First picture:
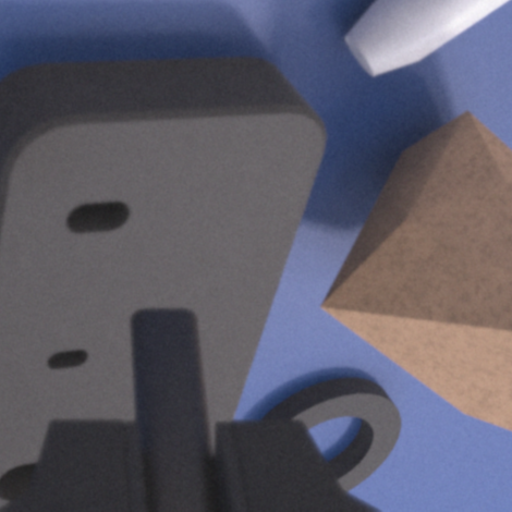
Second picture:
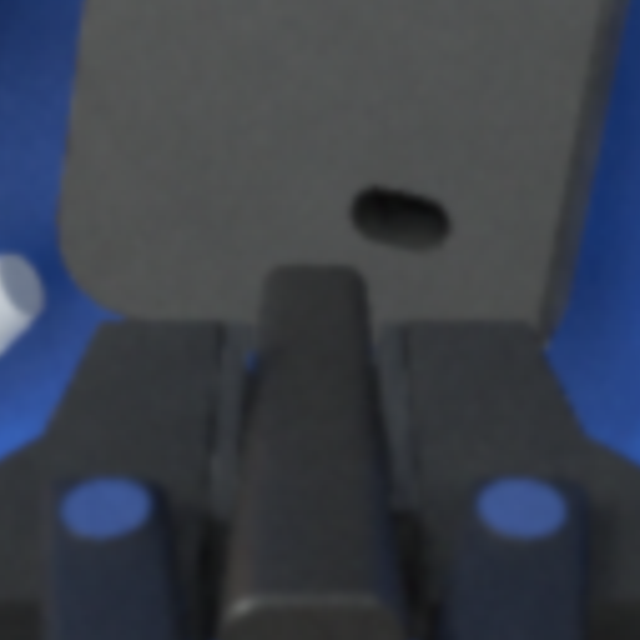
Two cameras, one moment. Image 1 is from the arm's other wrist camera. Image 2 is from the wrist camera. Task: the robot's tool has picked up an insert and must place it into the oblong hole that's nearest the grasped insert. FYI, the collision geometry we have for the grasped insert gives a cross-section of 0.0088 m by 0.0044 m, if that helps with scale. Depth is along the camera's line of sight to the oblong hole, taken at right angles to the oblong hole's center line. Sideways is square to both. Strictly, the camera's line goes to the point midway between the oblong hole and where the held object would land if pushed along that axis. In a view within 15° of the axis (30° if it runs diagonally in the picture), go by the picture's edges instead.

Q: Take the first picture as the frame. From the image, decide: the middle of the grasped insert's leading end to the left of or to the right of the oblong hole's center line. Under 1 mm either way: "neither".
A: right
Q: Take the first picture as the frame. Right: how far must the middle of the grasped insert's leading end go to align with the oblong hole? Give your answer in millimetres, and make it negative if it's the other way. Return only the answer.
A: -1
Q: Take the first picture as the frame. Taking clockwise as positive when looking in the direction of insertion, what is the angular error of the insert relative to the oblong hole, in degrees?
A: -9°
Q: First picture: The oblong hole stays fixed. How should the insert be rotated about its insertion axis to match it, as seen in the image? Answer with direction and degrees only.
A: clockwise 9 degrees
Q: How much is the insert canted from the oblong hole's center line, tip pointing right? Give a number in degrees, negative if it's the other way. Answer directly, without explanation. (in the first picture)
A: +17
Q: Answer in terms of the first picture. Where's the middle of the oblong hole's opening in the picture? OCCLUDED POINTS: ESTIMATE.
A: [98, 217]
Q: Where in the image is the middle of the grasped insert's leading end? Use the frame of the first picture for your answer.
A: [163, 319]
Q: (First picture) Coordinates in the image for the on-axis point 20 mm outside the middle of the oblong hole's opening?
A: [148, 311]
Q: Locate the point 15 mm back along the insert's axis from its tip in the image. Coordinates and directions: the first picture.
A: [171, 410]
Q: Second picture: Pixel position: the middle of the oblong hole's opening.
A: [400, 219]
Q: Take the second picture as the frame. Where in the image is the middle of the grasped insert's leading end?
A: [313, 290]
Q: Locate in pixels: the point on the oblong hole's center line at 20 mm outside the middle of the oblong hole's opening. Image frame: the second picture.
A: [336, 275]
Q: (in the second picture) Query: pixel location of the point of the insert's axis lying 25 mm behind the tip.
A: [313, 396]
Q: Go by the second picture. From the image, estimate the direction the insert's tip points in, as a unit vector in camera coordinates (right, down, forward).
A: [0.00, -0.15, 0.99]
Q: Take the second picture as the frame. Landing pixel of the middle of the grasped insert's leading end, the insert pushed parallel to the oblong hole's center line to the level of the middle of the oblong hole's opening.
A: [388, 225]
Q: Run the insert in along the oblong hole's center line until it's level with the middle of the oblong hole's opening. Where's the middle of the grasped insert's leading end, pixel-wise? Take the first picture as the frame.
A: [105, 212]
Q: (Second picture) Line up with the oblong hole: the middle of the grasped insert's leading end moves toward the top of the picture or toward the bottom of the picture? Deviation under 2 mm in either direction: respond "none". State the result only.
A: none
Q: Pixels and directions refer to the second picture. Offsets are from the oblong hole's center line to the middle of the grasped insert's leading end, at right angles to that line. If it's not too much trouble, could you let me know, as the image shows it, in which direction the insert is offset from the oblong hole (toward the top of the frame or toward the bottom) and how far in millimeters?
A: Toward the bottom of the frame, 1 mm
